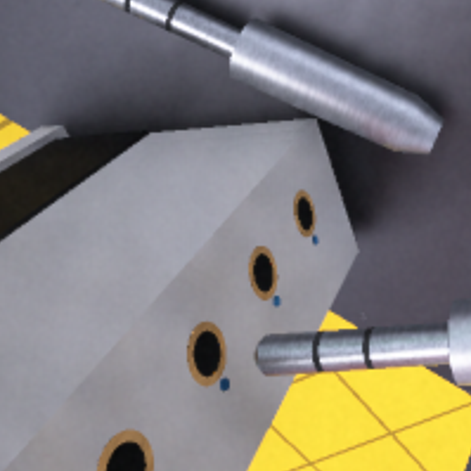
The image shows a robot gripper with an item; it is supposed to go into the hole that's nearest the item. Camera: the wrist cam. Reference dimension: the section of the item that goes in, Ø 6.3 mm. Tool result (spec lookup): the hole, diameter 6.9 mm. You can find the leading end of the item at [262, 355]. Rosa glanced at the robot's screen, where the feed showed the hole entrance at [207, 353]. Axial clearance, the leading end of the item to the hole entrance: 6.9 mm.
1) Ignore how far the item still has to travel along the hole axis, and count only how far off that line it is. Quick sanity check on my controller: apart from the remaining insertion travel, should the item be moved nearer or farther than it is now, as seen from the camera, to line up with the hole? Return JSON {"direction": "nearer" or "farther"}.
{"direction": "nearer"}
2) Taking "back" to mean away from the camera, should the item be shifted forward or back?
forward
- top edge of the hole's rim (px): [206, 330]
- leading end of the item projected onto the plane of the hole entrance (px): [217, 359]
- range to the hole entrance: 11.6 cm
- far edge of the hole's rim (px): [220, 352]
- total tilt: 1.0°
